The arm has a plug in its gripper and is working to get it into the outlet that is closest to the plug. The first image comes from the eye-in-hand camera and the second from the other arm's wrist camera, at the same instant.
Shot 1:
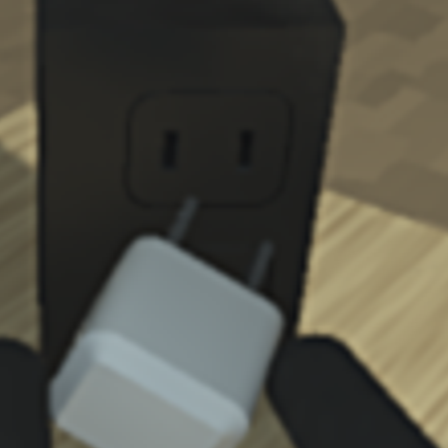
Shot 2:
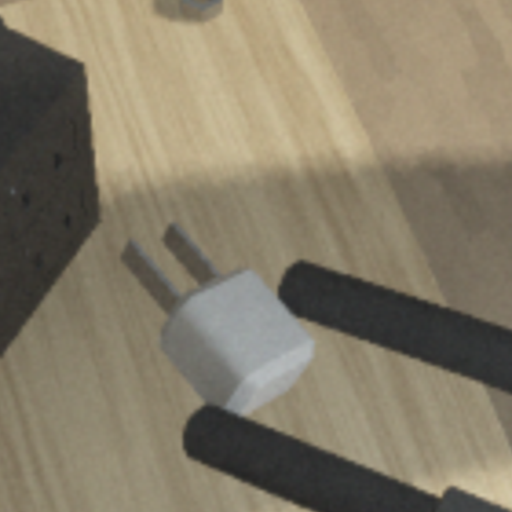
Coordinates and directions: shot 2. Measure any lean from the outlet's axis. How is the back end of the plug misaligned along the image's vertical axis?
Tilted down
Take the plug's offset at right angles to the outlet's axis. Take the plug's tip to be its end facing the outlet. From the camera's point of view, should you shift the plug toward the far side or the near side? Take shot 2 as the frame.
The far side
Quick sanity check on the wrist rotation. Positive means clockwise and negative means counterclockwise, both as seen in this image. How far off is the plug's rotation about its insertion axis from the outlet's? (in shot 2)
24°
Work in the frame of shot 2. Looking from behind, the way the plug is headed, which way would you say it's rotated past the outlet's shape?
Clockwise.
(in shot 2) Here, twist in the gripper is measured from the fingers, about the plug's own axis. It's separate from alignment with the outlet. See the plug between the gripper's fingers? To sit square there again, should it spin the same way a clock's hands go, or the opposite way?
It should spin the opposite way to a clock's hands, by 24°.
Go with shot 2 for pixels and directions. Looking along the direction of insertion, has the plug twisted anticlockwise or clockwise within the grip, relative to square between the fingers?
clockwise
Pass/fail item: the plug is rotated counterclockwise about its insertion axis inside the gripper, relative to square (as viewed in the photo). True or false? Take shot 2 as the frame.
False
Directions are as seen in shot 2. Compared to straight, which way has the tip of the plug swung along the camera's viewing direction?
Away from the camera
